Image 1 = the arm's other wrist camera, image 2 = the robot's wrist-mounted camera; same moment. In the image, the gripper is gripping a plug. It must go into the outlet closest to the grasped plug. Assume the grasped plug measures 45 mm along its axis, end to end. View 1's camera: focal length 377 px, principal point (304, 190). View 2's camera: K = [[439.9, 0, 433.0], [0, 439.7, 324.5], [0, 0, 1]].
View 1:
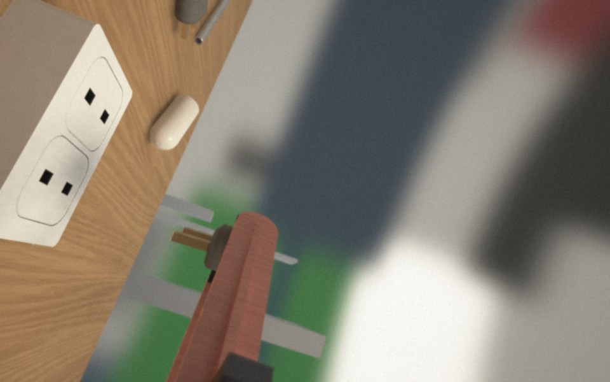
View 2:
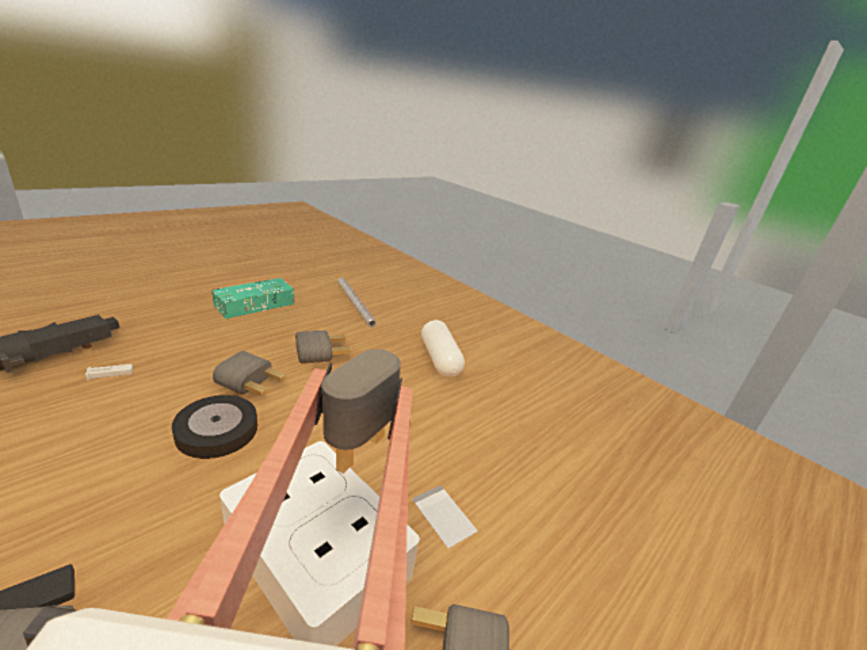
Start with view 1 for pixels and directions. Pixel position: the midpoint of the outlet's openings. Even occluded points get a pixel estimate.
(57, 183)
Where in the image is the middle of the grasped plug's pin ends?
(178, 232)
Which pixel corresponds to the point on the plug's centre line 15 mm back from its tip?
(208, 242)
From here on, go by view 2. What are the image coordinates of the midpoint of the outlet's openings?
(342, 536)
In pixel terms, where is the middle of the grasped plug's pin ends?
(361, 453)
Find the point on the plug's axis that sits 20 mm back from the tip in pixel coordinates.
(362, 418)
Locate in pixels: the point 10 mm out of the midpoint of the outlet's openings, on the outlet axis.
(343, 523)
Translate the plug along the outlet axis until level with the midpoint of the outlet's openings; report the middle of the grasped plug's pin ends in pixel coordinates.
(355, 533)
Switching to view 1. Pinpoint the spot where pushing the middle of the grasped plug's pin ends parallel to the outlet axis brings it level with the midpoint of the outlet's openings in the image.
(59, 192)
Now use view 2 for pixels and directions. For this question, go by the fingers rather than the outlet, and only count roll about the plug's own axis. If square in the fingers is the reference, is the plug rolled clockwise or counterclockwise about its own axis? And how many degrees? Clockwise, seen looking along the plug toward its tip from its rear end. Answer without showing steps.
29° clockwise
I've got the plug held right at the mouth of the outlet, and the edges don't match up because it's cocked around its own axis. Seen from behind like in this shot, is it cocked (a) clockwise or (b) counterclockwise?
b
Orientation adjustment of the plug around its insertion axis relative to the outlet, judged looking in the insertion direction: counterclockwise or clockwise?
clockwise
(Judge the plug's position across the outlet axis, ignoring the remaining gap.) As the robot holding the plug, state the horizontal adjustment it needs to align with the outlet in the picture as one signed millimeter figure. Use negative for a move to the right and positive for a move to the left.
+6 mm
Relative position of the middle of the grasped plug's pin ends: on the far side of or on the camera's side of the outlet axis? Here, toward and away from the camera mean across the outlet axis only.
Far side
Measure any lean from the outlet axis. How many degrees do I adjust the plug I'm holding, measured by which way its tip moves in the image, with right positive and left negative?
-2°
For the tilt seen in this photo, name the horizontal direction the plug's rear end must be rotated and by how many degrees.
Right, 2°
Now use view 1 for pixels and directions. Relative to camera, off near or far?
Far
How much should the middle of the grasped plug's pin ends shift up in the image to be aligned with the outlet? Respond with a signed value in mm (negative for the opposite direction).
3
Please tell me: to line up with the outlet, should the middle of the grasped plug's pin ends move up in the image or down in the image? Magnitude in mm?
3 mm up
